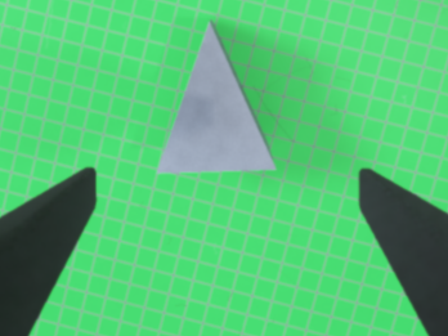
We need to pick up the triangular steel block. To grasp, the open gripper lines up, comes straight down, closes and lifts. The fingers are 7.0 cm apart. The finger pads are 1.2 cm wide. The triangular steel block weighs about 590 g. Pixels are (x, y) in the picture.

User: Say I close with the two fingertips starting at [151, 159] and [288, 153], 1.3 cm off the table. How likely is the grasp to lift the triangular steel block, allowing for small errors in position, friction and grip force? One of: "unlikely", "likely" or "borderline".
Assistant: likely
